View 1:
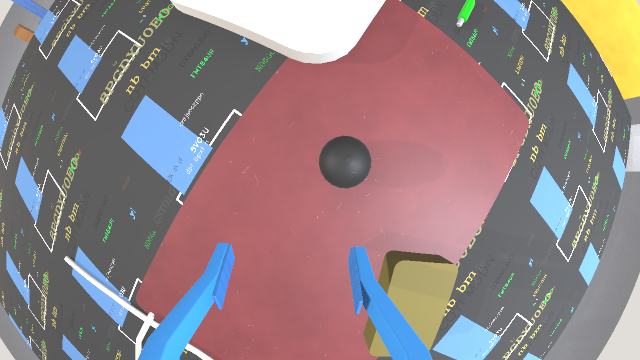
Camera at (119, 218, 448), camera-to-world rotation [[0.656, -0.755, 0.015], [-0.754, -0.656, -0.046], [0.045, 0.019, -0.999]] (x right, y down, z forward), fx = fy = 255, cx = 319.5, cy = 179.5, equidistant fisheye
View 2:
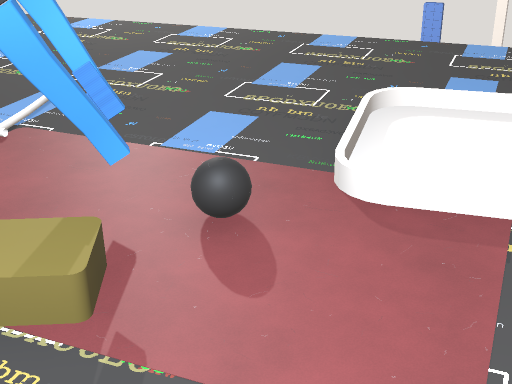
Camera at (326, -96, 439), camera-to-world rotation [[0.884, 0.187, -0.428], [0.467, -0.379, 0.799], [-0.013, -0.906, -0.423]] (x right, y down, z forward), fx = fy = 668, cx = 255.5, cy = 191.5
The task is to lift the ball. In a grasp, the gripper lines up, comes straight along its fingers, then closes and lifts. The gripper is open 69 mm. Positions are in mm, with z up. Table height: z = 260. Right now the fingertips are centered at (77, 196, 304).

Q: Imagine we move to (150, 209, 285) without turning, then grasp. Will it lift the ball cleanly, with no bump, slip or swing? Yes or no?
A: Yes
